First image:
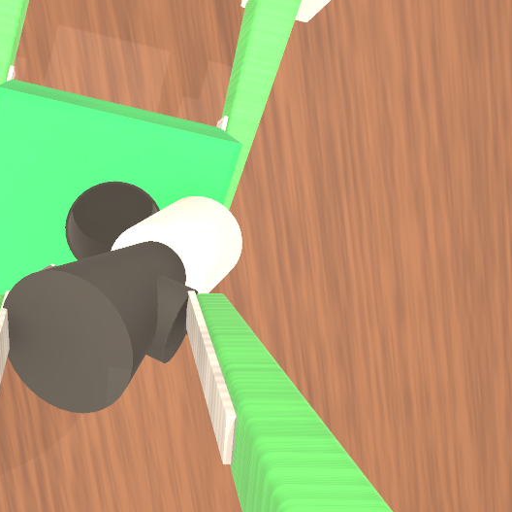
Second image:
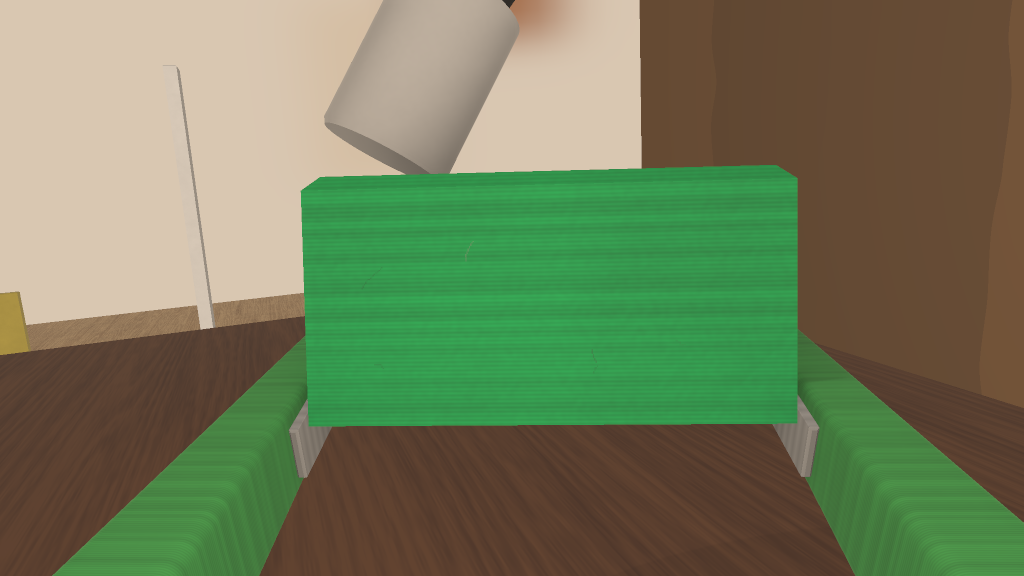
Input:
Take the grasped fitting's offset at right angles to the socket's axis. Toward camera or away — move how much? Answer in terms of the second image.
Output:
1.1 mm away from the camera.
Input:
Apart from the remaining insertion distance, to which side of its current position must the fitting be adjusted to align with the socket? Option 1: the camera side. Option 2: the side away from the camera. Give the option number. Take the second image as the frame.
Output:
2
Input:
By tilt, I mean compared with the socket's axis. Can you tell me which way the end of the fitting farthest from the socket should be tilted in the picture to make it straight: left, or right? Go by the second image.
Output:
Left
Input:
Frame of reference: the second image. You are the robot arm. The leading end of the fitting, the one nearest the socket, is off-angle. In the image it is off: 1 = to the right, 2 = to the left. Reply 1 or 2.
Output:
2
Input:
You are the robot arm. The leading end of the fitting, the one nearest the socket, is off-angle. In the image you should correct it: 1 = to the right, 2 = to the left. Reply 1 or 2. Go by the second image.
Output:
1
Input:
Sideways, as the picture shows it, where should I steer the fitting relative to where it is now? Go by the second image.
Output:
Further right
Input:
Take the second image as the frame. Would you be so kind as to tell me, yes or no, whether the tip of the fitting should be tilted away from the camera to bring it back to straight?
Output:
Yes
